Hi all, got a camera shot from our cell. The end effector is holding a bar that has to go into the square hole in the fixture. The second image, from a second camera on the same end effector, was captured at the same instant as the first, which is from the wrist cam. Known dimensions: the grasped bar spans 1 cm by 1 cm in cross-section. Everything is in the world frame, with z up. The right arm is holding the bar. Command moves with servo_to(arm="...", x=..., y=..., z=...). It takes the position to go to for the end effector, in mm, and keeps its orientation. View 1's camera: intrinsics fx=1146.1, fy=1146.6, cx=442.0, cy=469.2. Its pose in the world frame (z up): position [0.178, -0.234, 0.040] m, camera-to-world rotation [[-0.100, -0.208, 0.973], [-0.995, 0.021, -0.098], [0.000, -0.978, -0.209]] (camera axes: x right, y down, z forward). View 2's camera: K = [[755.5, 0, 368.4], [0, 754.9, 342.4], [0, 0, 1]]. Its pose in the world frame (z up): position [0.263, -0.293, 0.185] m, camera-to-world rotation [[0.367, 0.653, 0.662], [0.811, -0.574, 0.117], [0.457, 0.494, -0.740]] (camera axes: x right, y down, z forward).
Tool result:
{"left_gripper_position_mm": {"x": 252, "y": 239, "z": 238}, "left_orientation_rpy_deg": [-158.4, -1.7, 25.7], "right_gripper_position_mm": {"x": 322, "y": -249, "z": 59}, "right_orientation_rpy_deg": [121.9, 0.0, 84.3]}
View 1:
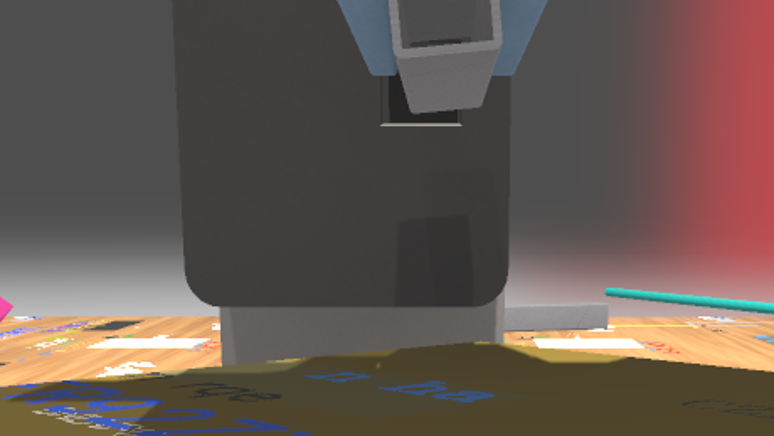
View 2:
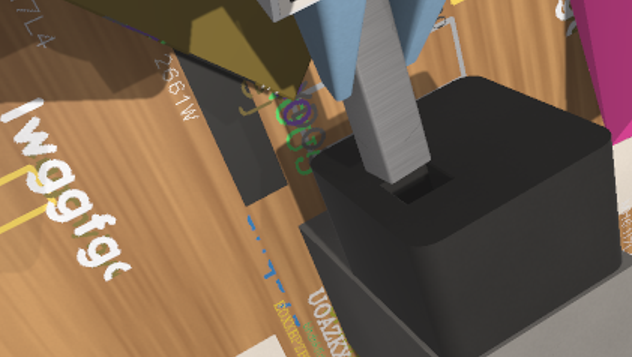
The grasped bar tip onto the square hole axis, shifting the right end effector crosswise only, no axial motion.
servo_to(arm="right", x=322, y=-246, z=58)
